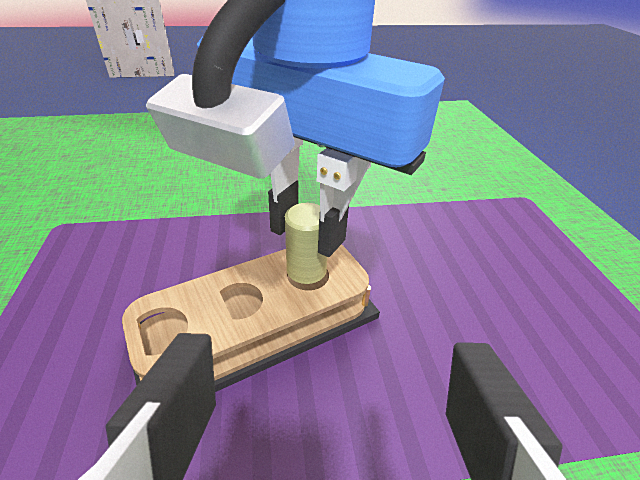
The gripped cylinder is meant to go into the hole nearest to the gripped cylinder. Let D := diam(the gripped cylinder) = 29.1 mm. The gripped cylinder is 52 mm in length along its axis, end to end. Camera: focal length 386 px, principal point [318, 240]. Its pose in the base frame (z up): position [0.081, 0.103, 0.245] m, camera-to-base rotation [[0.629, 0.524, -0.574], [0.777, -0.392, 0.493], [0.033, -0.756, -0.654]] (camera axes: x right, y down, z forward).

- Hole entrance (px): [308, 274]
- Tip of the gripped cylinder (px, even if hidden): [306, 270]
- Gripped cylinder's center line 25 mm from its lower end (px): [306, 245]
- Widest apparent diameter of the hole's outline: 42 px
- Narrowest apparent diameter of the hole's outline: 30 px
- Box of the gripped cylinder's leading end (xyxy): [289, 259, 323, 283]
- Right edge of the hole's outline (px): [329, 275]
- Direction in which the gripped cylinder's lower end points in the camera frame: [-0.03, 0.75, 0.66]
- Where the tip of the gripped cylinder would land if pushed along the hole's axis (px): [306, 278]
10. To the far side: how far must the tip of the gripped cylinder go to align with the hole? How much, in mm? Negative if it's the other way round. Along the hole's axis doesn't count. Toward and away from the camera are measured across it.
3.7
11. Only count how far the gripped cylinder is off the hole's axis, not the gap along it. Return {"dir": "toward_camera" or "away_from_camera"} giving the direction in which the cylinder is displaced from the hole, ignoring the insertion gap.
{"dir": "toward_camera"}
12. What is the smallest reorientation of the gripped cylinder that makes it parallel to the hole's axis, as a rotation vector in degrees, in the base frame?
[-1, 0, 0]
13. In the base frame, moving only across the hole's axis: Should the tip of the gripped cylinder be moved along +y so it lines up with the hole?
Yes
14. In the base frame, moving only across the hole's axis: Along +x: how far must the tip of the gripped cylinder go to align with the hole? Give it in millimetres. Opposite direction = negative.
-2.2
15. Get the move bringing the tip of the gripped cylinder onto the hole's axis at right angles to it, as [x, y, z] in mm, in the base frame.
[-2.2, 3.2, 0.0]
